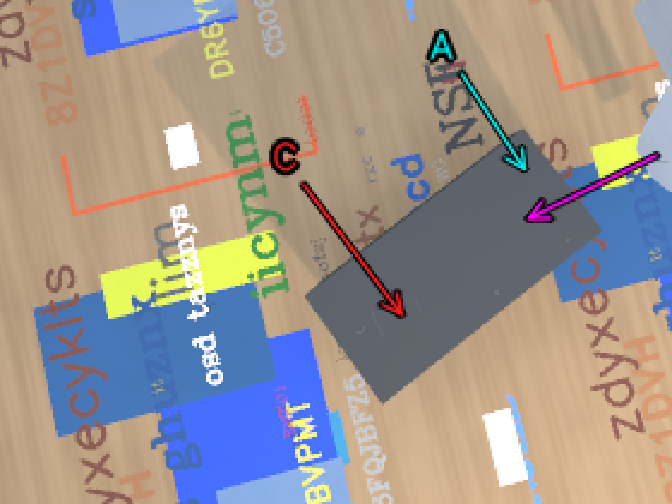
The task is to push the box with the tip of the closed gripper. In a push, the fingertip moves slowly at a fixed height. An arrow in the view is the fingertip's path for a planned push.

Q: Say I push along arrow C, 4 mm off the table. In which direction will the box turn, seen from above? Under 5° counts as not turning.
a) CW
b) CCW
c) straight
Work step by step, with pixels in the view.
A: The push goes from (303, 185) to (400, 313).
In the view, it goes mostly down.
The center of mass is at (452, 257). Projected to the push's height, it's at (451, 252).
The push's line passes left of the center of mass.
Pushing down, left of the center of mass, turns it counterclockwise.
Answer: b
